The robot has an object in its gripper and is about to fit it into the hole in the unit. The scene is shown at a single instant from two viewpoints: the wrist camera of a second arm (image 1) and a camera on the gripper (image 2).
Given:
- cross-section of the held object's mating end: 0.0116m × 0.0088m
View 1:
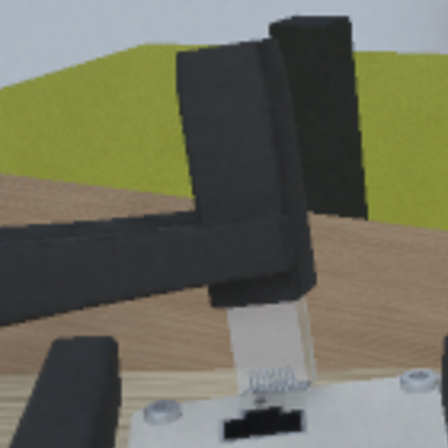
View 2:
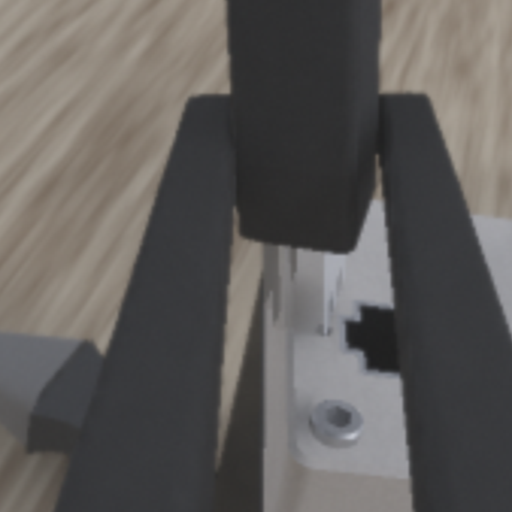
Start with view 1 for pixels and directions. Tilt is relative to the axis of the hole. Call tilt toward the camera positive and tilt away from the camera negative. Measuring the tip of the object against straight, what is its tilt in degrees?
+12°

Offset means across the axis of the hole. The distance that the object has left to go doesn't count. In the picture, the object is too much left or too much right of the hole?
Too much right

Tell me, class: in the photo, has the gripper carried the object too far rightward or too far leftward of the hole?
It has carried it too far rightward.

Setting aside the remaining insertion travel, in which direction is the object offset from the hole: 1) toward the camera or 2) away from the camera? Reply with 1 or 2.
2

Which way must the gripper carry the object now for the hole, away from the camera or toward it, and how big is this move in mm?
Toward the camera, 10.5 mm.
